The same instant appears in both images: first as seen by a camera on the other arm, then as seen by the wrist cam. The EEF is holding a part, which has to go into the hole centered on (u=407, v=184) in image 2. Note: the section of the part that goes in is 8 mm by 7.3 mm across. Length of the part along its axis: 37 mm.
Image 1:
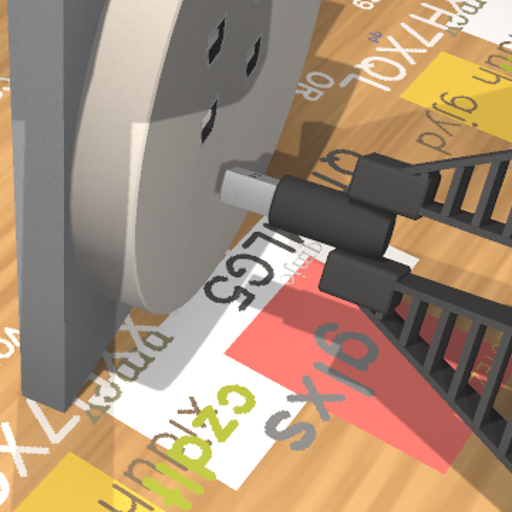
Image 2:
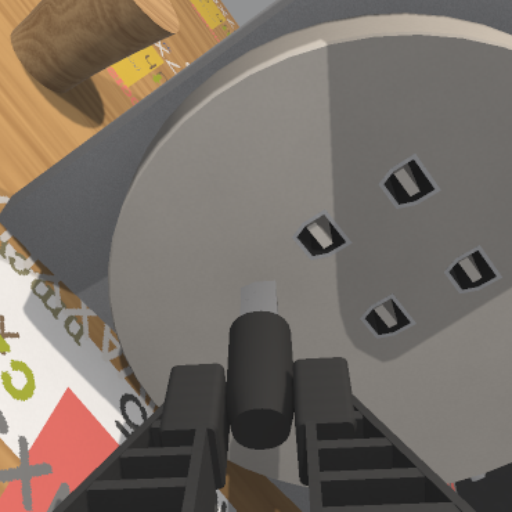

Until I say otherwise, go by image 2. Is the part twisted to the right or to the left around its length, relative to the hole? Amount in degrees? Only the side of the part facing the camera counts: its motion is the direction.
32 degrees right
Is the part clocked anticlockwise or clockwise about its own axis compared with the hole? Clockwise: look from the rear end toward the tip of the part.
clockwise
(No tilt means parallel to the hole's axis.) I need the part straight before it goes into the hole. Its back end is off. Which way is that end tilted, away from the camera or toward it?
Toward the camera.
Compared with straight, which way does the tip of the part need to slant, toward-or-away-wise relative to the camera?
Toward the camera
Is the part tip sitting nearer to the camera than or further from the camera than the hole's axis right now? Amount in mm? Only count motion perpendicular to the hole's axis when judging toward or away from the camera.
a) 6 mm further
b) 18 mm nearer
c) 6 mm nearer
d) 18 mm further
d
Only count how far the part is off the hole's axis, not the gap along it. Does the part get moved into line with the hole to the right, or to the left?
right
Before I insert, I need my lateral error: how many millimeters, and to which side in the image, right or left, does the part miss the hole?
33 mm, left
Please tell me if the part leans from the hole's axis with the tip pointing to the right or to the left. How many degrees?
1 degree left
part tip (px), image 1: (226,183)
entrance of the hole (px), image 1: (216,42)
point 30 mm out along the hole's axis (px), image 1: (359,83)
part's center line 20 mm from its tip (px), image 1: (312,210)
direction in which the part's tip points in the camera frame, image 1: [-0.87, -0.29, 0.39]
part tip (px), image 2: (259,296)
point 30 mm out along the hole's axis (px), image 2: (442,270)
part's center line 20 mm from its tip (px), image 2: (260,360)
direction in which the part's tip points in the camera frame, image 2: [0.01, -0.43, 0.90]
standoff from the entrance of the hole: 5 mm
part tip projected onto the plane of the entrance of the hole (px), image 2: (259,283)
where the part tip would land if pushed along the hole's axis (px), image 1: (206,177)
